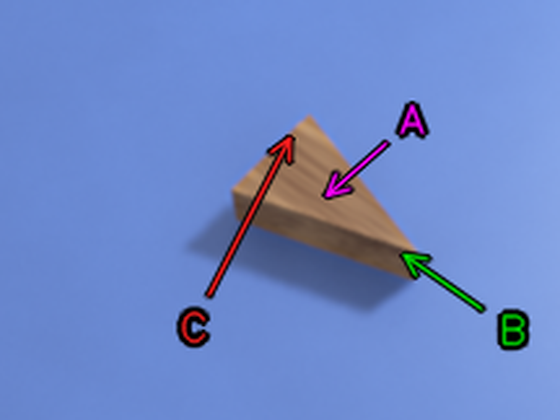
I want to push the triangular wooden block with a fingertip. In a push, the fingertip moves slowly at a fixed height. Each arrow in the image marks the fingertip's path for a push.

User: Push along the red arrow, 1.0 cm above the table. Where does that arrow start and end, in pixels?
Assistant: From [209, 295] to [289, 138]

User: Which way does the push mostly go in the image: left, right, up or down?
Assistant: up

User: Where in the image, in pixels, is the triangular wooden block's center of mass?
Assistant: [318, 199]

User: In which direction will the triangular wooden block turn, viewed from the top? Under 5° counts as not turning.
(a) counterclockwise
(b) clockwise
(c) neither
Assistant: b
